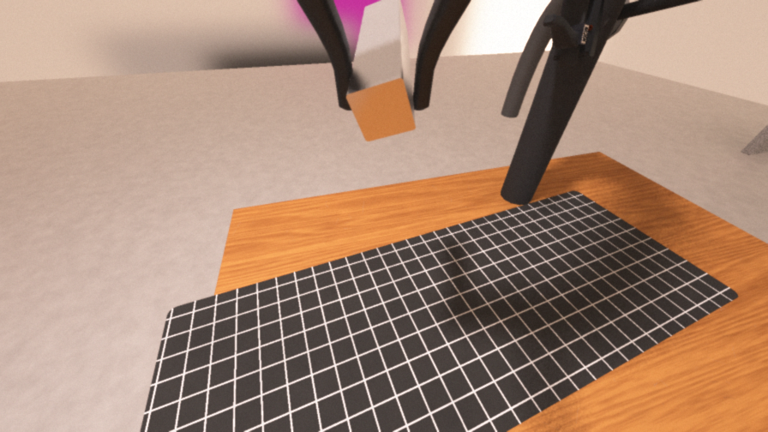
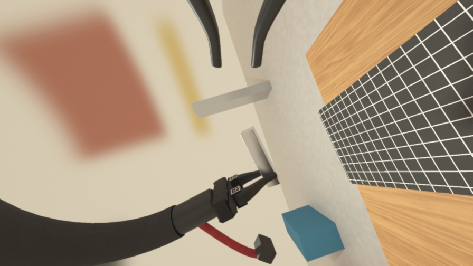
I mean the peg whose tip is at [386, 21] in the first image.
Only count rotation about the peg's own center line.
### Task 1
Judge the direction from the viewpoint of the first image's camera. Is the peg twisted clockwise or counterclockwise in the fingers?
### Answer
counterclockwise
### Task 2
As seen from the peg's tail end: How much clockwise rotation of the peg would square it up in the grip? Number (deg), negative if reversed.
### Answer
18
